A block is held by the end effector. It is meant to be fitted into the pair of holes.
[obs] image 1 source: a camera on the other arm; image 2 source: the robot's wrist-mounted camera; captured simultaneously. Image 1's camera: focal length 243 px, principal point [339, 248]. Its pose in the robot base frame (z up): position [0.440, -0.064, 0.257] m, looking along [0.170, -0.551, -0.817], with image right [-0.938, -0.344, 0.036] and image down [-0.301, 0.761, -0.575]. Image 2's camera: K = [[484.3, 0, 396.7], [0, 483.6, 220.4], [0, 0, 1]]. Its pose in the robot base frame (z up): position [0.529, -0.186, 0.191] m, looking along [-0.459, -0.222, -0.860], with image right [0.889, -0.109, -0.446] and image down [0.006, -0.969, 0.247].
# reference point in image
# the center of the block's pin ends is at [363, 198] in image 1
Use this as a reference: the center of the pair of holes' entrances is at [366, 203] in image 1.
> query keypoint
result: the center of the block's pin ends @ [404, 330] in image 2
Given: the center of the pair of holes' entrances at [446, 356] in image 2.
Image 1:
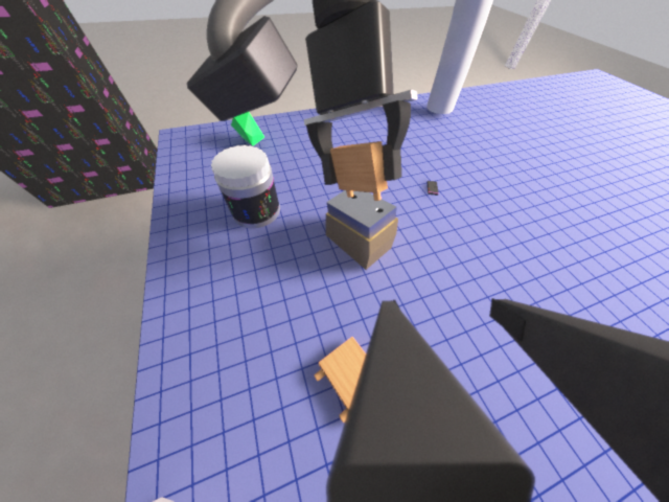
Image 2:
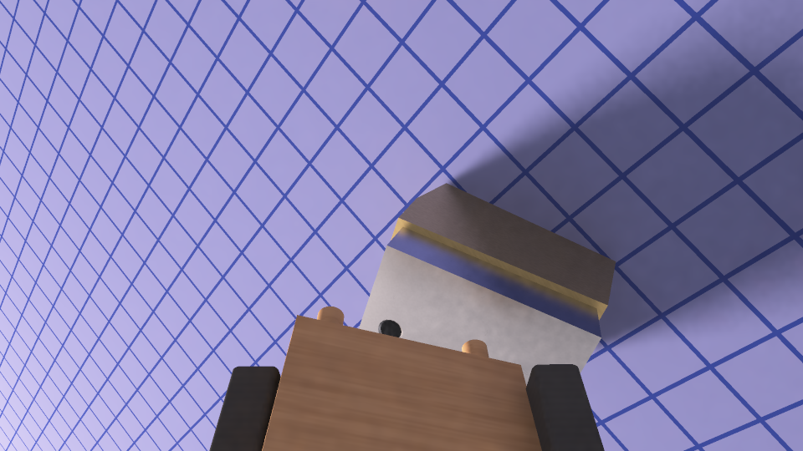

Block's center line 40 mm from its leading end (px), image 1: [355, 155]
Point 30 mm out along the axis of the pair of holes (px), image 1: [366, 179]
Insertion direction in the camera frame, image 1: [0.08, 0.67, 0.74]
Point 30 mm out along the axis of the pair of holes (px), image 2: [422, 423]
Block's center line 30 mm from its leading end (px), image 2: [405, 438]
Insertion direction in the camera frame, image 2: [0.29, -0.32, 0.90]
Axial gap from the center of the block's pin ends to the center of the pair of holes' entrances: 24 mm
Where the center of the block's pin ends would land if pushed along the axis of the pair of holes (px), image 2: [426, 289]
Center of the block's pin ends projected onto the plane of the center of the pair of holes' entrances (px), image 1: [363, 216]
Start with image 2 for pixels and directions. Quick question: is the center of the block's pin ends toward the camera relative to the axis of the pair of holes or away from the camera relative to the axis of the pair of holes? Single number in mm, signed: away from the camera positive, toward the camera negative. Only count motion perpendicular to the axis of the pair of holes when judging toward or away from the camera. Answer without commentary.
-19
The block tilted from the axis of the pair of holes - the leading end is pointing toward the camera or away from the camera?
Toward
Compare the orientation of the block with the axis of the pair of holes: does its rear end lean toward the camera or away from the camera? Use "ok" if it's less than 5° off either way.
Away
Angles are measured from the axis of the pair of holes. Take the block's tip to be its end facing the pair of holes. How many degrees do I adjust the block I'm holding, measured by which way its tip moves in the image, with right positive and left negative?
19.8°
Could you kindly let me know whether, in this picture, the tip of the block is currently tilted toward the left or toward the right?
The tip is tilted toward the left.
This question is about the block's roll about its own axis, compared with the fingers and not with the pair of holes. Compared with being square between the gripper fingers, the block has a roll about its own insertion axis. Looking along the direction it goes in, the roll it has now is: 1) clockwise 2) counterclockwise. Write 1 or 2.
1
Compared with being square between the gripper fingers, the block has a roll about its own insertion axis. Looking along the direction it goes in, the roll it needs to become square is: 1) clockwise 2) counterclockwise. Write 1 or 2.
2
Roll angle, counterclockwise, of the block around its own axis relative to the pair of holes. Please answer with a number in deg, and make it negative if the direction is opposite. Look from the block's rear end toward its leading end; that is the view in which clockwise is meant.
-1.3
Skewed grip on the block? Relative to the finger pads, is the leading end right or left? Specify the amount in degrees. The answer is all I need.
0.0°
